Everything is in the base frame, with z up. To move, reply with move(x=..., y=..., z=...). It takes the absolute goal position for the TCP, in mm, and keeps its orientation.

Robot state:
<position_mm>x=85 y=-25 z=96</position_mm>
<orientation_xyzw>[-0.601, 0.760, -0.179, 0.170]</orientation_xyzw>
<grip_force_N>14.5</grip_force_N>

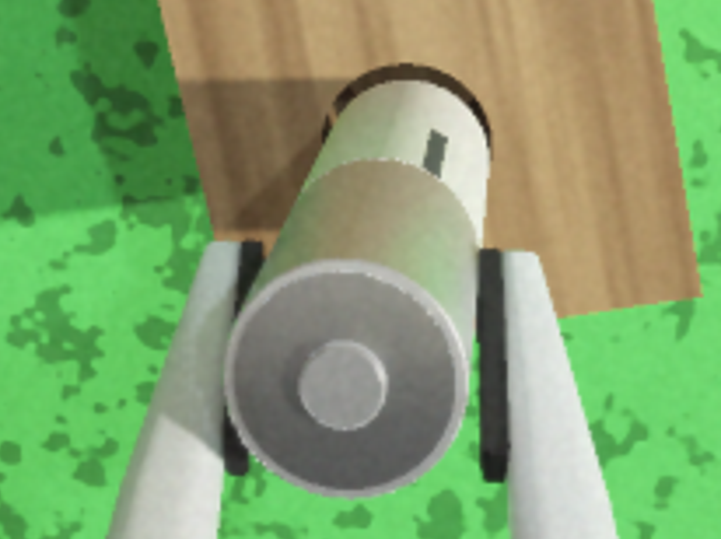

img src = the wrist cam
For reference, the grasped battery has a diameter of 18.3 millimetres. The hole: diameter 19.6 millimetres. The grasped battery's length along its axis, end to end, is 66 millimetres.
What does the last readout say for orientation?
[-0.601, 0.760, -0.179, 0.170]
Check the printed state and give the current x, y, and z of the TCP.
x=85 y=-25 z=96
